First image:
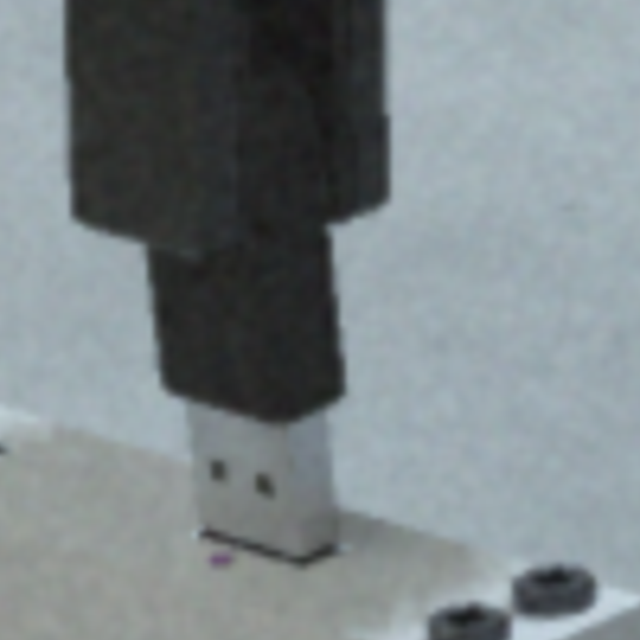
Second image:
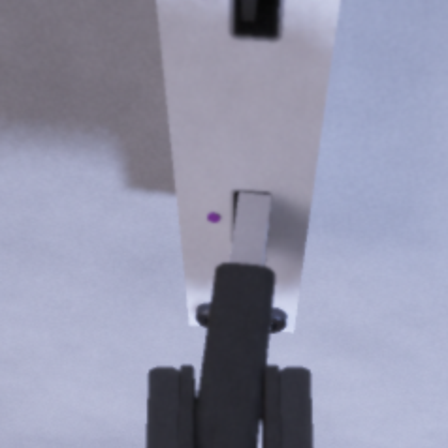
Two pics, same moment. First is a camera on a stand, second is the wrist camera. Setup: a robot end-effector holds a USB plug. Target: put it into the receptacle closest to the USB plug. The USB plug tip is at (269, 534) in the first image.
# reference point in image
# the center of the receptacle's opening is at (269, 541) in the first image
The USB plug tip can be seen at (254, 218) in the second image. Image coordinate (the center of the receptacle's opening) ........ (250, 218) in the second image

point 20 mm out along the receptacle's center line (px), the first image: (248, 304)
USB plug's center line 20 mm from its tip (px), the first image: (243, 299)
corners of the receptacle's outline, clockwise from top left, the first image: (194, 534), (238, 516), (345, 548), (302, 567)
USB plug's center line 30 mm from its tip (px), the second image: (230, 411)
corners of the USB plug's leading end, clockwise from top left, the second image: (239, 190), (271, 193), (268, 243), (238, 240)
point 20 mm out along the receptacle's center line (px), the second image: (238, 343)
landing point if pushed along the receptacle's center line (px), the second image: (254, 216)
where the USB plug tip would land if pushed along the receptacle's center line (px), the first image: (269, 537)
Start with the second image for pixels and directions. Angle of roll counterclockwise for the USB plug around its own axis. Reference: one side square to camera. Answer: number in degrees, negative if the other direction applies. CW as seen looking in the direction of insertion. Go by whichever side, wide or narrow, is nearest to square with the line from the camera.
3
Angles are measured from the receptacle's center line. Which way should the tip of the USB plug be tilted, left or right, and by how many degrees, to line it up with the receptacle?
Left, 2 degrees
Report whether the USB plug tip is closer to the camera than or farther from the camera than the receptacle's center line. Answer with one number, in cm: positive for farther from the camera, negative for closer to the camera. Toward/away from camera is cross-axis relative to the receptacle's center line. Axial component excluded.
-0.06
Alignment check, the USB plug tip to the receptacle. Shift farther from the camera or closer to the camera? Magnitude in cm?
farther, 0.06 cm
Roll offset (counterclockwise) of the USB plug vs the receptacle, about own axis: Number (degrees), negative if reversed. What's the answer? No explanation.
0
